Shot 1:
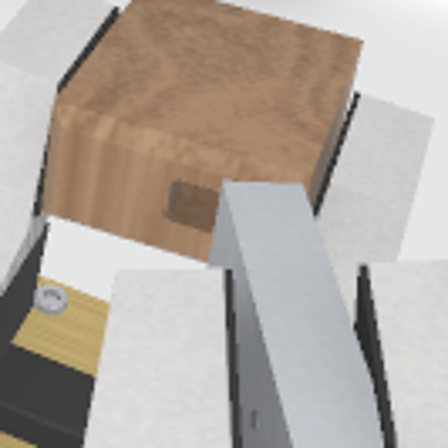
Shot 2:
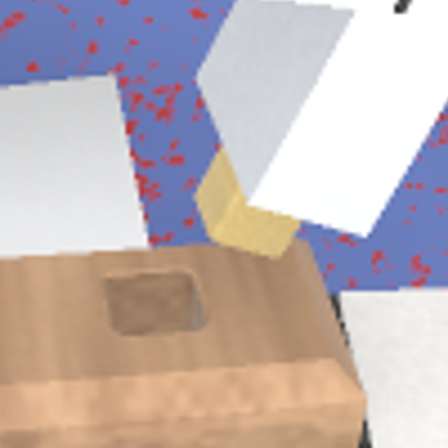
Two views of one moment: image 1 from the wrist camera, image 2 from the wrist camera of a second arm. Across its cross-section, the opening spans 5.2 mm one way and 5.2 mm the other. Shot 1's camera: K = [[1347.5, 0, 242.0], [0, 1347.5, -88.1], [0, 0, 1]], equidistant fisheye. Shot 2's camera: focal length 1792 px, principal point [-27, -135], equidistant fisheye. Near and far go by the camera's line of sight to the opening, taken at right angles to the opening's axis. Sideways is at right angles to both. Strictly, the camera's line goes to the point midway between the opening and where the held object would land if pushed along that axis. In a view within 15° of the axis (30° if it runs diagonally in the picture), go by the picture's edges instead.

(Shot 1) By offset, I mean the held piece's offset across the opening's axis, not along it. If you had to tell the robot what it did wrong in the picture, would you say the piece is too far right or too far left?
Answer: I'd say it's too far right.
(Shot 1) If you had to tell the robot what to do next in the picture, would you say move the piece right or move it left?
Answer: I'd say move it left.
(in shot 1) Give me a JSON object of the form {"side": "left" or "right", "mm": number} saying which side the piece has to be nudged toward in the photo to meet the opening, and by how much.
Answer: {"side": "left", "mm": 4.4}
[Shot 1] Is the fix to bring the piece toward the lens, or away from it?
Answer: Away from the lens, 4.2 mm.
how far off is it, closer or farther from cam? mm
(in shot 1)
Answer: closer, 4.2 mm
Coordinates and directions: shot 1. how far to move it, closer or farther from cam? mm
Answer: farther, 4.2 mm
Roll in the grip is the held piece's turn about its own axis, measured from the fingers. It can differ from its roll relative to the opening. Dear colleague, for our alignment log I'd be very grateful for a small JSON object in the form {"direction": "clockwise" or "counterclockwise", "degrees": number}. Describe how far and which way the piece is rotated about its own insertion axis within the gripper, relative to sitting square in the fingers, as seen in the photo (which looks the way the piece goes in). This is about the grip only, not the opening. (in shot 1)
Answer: {"direction": "clockwise", "degrees": 9}
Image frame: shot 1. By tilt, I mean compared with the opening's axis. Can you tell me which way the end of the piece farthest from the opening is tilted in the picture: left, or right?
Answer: Right
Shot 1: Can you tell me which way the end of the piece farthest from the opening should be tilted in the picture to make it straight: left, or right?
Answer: Left
